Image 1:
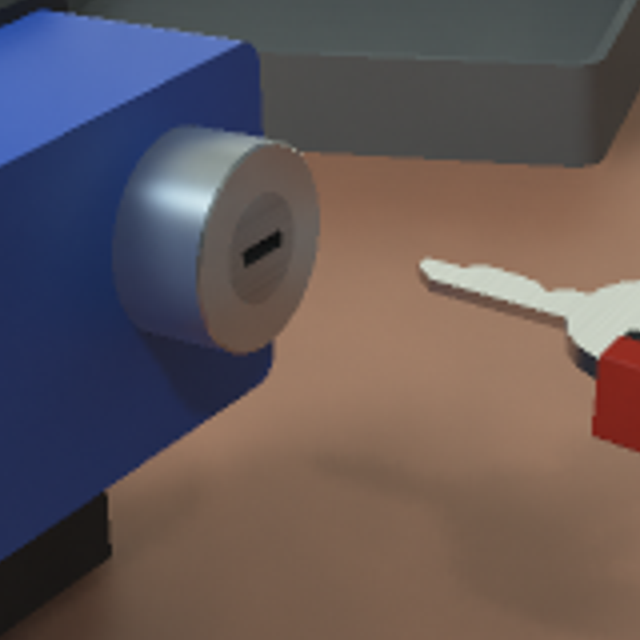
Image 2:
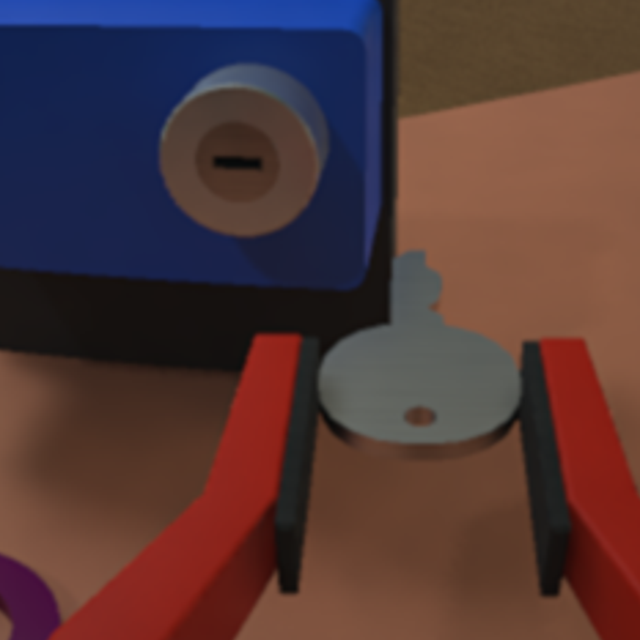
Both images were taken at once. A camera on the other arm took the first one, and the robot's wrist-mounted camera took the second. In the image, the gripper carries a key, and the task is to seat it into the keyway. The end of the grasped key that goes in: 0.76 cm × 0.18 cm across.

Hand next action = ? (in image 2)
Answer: Tilt the key's rear end 5° left and 4° toward the camera, pivoting on its tip. Move the key 3.13 cm left and 0.33 cm toward the camera. Then slide it straight in.
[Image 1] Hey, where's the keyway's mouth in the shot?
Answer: (262, 248)
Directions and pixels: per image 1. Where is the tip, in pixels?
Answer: (422, 267)
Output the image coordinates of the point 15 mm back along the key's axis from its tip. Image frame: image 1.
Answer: (531, 298)
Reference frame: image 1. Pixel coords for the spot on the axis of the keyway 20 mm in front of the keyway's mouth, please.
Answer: (408, 280)
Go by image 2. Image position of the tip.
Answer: (417, 254)
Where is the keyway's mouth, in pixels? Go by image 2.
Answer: (237, 162)
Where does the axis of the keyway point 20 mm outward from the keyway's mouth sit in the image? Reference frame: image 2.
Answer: (208, 209)
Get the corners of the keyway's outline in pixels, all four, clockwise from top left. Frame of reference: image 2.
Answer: (212, 155), (262, 157), (262, 170), (212, 168)
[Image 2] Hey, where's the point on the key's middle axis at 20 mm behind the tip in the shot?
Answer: (418, 326)
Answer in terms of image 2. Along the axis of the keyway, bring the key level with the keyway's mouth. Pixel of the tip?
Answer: (418, 243)
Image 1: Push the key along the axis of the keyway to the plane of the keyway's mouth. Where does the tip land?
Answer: (393, 261)
